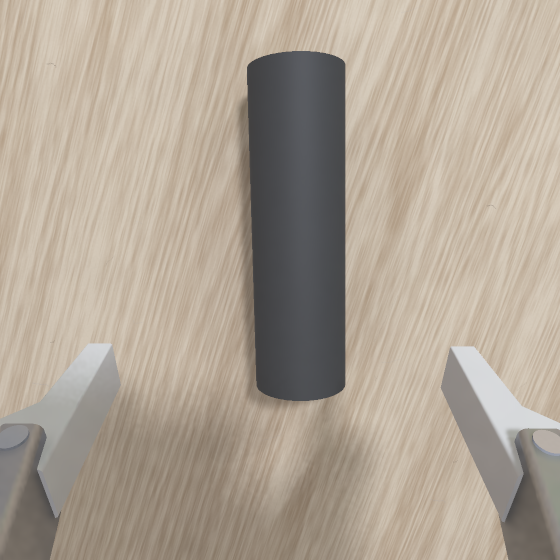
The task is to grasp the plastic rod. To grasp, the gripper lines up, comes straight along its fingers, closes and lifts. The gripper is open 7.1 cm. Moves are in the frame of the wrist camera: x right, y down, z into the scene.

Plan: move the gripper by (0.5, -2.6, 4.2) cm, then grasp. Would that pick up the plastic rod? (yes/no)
no

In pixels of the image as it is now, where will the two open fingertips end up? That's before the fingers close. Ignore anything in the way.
(182, 257) and (411, 258)

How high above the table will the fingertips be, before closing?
3.4 cm

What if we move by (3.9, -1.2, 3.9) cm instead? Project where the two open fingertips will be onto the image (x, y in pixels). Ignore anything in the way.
(292, 302) and (525, 304)

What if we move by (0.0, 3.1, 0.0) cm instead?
(117, 507) and (446, 510)
